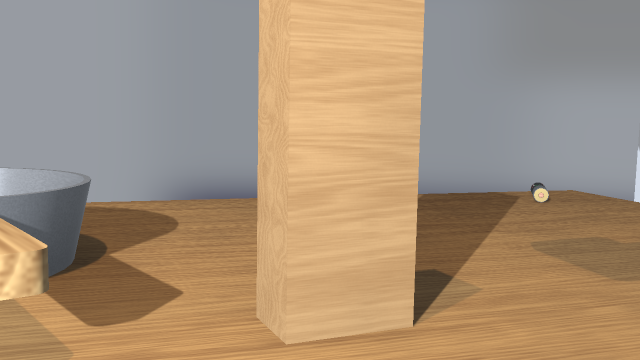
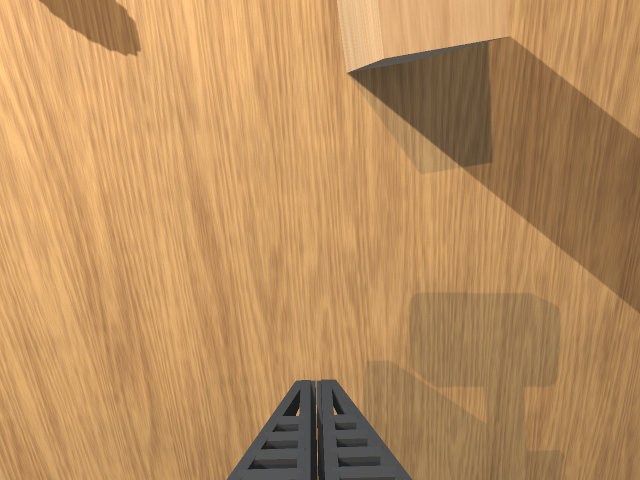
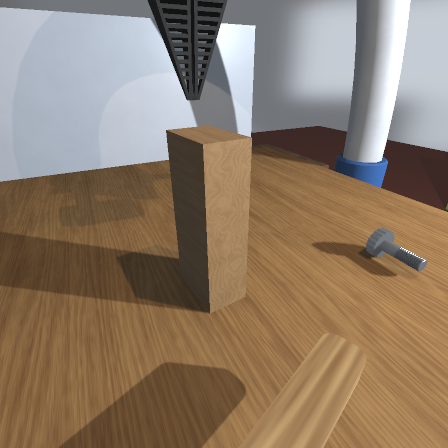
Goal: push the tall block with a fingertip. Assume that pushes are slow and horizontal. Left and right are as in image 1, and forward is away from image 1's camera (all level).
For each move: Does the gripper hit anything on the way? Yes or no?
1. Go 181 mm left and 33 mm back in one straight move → No
